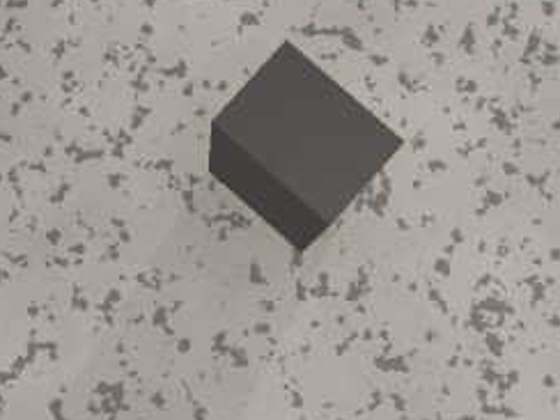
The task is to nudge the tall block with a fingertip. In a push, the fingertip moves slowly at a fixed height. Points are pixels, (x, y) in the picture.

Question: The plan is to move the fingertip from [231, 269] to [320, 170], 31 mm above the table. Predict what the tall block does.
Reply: It slides, and turns counterclockwise by about 45° (seen from above).
